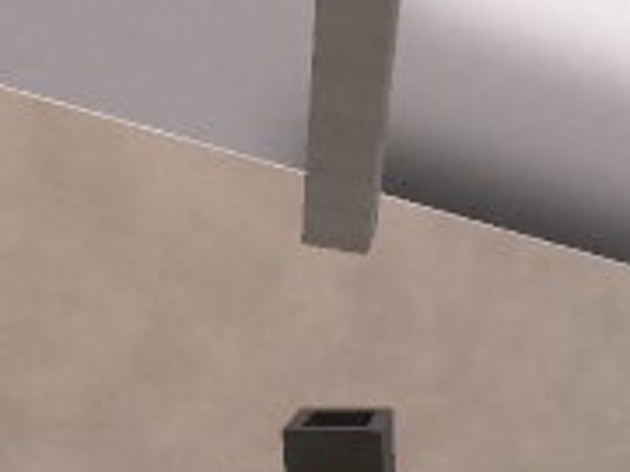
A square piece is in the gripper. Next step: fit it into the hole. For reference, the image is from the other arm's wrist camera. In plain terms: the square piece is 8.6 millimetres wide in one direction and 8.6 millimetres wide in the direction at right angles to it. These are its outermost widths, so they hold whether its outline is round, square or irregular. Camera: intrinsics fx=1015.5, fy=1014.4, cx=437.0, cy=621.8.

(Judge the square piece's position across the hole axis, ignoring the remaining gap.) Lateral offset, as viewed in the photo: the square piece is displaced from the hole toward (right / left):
Right
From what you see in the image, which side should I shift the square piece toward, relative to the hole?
The left
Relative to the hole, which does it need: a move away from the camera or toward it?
toward
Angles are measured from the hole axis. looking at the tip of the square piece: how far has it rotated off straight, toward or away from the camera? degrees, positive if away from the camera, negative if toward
+16°
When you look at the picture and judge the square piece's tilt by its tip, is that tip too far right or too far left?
The tip is too far left.
